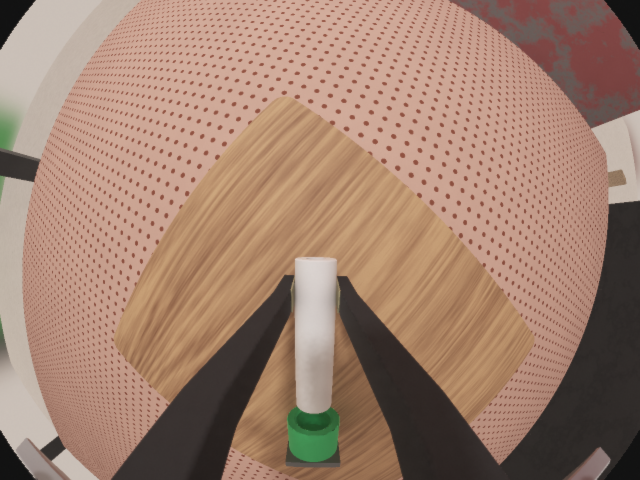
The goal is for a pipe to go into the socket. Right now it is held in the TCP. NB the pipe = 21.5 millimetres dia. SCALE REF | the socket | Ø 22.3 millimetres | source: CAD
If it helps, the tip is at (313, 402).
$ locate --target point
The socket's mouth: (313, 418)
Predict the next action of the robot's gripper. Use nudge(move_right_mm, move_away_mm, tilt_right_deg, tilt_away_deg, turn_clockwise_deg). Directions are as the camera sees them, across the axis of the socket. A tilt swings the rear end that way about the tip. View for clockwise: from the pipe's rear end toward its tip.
nudge(-0.1, -0.1, 0, 0, 0)
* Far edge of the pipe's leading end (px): (313, 392)
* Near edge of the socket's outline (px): (313, 429)
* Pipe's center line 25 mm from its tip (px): (314, 371)
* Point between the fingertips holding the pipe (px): (315, 285)
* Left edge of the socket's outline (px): (296, 417)
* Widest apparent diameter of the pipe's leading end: 35 px
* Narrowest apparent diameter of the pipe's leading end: 21 px
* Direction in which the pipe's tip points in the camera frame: [-0.02, 1.00, 0.01]
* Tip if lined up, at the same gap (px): (313, 402)
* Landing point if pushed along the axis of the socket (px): (313, 418)
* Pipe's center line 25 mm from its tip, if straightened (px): (314, 371)
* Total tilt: 0°
